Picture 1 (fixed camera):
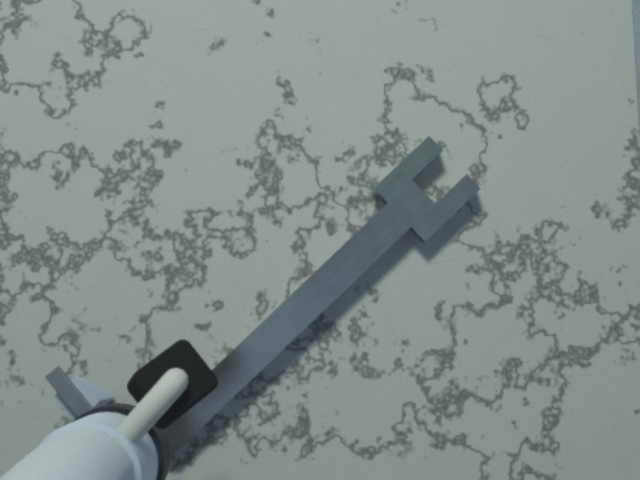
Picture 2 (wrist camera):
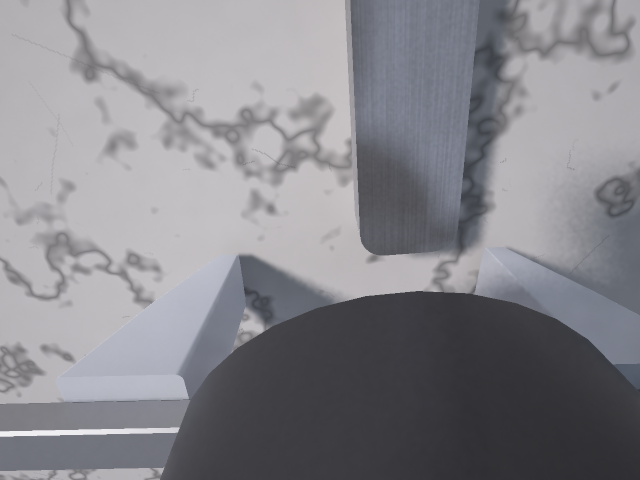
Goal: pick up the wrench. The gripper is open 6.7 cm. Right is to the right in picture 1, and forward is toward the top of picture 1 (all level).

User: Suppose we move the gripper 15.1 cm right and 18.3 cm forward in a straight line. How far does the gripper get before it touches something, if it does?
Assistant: About 9.0 cm
